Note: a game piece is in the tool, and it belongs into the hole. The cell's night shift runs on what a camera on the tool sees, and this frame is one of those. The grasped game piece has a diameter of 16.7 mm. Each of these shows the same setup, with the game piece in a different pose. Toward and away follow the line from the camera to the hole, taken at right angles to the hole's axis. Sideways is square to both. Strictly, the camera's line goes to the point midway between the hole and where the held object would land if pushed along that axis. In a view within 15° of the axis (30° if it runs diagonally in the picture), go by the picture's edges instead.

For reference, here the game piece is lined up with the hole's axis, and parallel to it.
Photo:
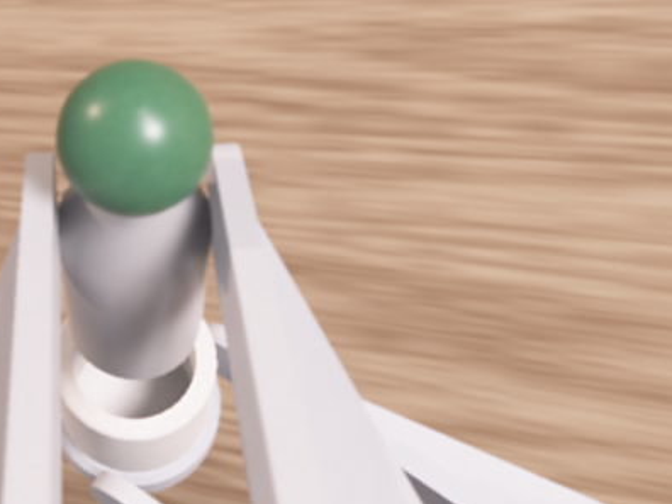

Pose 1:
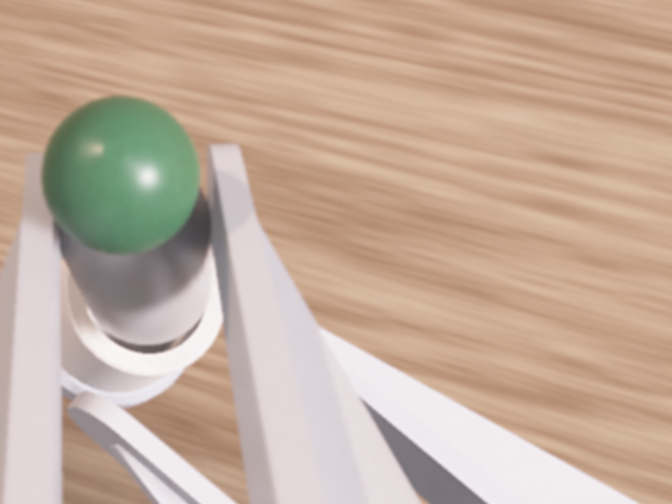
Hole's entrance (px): (146, 290)
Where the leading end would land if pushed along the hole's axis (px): (132, 291)

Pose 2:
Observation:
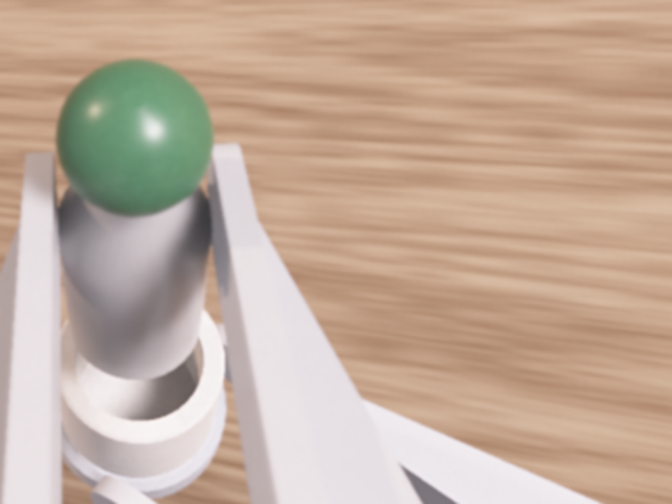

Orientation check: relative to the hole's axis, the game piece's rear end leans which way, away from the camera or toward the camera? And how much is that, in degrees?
Toward, 1°
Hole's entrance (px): (139, 358)
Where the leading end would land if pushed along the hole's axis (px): (133, 342)

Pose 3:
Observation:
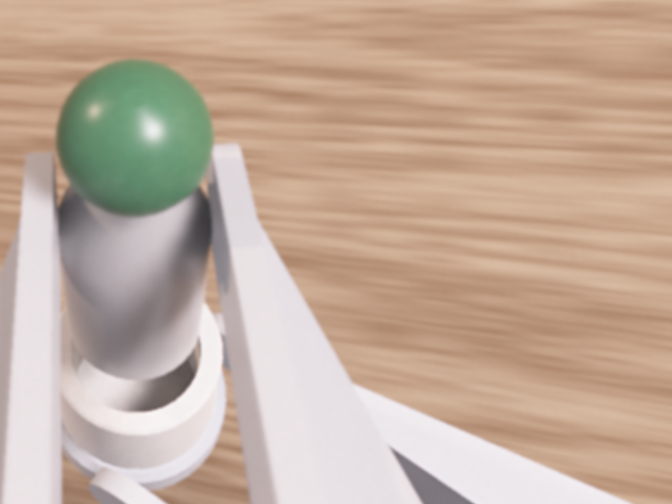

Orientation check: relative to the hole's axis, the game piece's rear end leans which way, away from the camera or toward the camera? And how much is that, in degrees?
0°
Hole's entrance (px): (135, 349)
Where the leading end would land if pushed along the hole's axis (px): (134, 335)

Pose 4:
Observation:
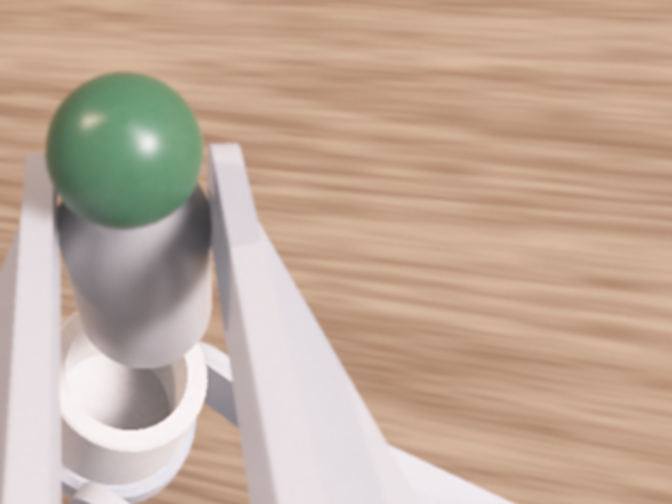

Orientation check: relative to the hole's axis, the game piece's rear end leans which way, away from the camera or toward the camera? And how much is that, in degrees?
Toward, 8°
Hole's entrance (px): (127, 370)
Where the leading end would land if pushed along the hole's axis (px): (125, 356)

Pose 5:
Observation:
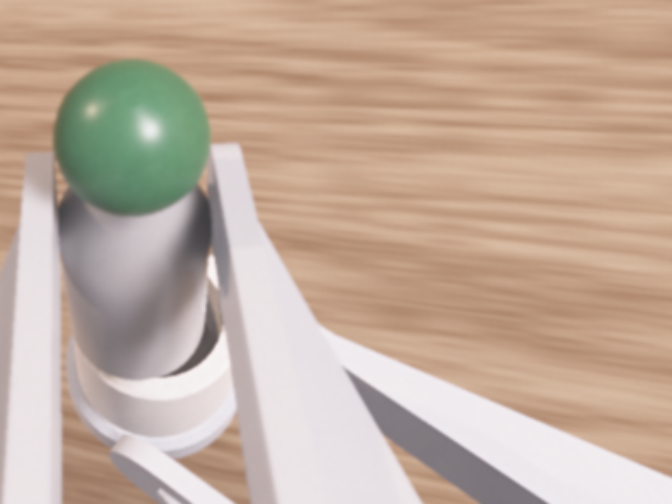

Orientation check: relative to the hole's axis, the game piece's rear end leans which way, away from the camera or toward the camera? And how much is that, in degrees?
0°
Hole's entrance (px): (157, 314)
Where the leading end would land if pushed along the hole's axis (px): (136, 326)

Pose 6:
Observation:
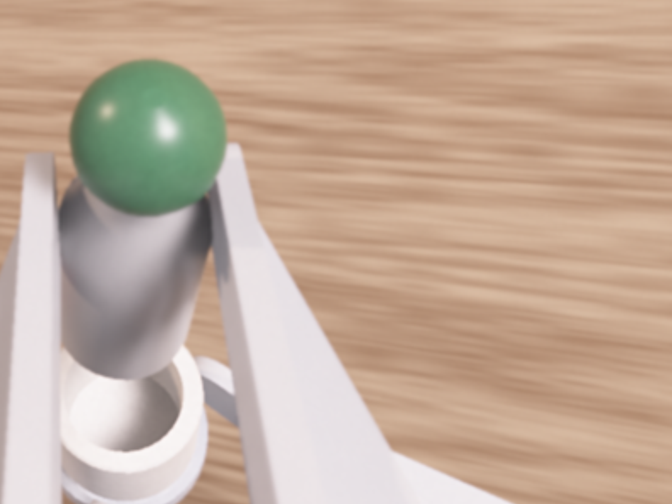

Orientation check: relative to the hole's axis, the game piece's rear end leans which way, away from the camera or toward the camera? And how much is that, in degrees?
0°
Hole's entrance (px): (123, 392)
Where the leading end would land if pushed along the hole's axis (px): (123, 379)

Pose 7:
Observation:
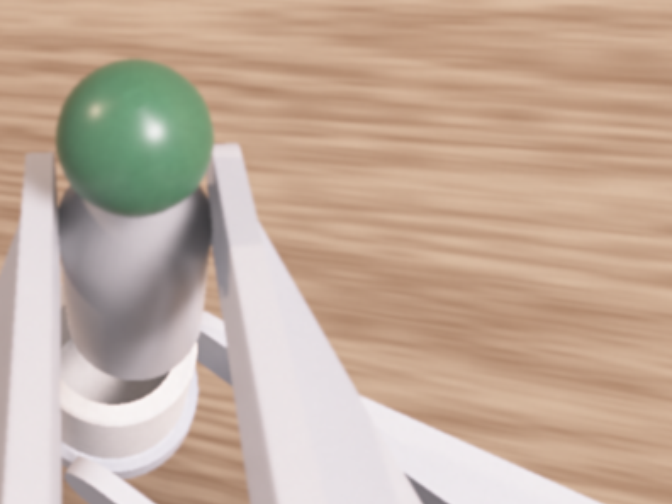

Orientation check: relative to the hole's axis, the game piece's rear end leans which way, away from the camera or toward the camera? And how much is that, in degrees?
Away, 1°
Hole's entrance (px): (113, 342)
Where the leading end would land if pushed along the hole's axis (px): (131, 345)
